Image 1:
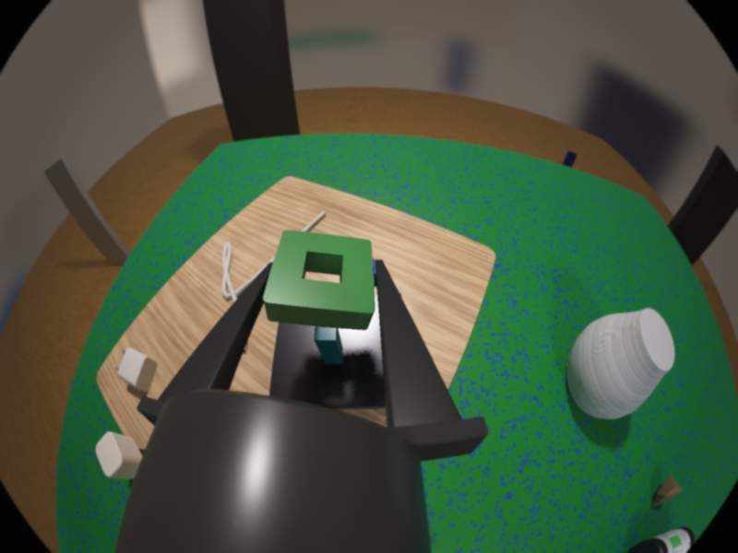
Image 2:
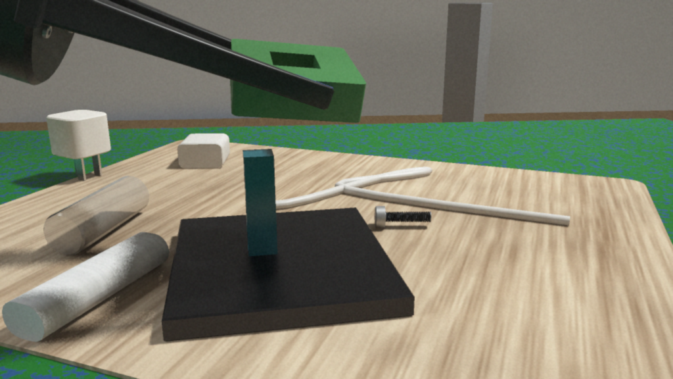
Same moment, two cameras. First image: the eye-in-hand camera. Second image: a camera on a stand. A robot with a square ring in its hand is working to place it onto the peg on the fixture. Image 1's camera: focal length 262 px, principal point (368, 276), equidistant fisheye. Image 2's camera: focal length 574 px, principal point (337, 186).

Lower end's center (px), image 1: (321, 286)
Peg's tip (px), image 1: (325, 330)
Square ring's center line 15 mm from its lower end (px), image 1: (323, 266)
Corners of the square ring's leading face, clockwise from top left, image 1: (284, 250), (366, 259), (368, 331), (266, 321)
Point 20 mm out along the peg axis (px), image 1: (319, 313)
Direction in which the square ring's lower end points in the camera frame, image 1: [-0.20, 0.66, 0.73]
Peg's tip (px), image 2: (258, 152)
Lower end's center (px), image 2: (291, 96)
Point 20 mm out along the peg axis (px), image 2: (255, 104)
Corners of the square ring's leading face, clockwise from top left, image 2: (229, 73), (338, 81), (361, 123), (231, 116)
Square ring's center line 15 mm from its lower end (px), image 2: (294, 60)
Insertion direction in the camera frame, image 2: [0.00, 0.95, 0.31]
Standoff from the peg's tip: 23 mm
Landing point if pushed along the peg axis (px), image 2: (292, 151)
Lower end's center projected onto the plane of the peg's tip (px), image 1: (327, 308)
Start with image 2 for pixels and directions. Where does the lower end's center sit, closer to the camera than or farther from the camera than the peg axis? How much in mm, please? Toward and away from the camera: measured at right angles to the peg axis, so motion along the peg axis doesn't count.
Farther, 1 mm
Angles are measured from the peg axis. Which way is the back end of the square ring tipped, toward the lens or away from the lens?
Toward the lens
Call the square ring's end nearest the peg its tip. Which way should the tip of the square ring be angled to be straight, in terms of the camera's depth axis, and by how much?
Toward the camera, 11.1°
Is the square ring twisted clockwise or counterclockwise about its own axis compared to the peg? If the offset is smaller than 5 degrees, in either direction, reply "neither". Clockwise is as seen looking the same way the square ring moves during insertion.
neither
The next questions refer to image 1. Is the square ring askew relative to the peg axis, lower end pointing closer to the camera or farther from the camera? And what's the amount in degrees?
Closer, 1.7 degrees
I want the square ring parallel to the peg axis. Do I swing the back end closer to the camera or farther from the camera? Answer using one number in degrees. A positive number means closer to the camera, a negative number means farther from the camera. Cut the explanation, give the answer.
+1.7
